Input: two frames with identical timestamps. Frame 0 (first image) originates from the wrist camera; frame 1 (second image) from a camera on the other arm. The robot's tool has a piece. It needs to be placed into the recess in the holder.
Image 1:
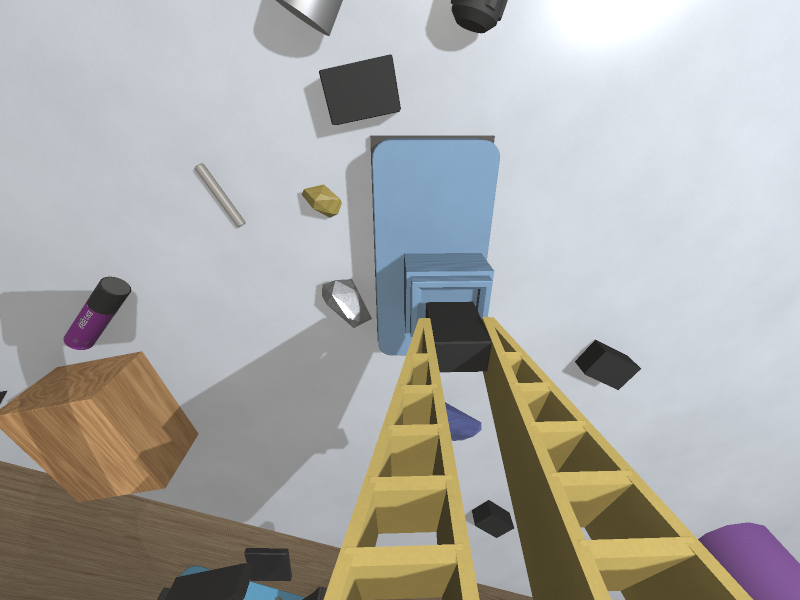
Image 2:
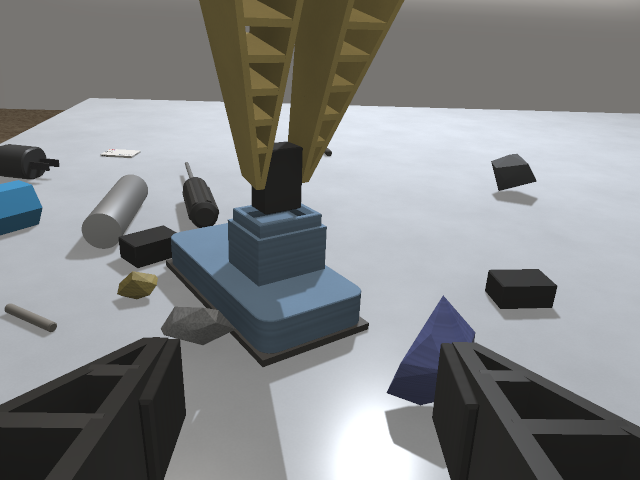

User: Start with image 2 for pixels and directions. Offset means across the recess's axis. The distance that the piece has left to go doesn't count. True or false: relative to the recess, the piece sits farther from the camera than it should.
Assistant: False
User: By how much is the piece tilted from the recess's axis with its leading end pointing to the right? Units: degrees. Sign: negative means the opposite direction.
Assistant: 0.1
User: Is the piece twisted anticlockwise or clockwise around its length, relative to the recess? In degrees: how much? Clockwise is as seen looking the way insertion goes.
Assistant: 0.0 degrees
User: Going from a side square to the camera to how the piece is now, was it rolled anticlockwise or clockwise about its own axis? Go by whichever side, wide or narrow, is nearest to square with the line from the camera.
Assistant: anticlockwise
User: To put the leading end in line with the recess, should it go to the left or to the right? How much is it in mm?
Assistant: 0.5 mm right
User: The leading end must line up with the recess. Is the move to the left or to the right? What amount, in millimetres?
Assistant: 0.5 mm right
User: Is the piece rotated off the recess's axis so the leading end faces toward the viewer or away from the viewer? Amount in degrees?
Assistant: 0.0 degrees
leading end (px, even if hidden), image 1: (448, 315)
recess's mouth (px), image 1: (450, 310)
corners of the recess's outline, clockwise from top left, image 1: (422, 291), (481, 290), (476, 328), (420, 329)
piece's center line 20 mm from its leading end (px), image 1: (456, 341)
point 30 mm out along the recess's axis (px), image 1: (463, 351)
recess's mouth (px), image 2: (277, 210)
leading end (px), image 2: (276, 207)
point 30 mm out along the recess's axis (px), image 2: (277, 151)
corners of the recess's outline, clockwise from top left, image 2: (245, 209), (289, 201), (309, 212), (263, 221)
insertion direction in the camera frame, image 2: [-0.04, 0.92, 0.39]
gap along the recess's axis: 2.1 mm
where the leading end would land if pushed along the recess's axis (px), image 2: (276, 211)
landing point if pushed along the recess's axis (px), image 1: (447, 312)
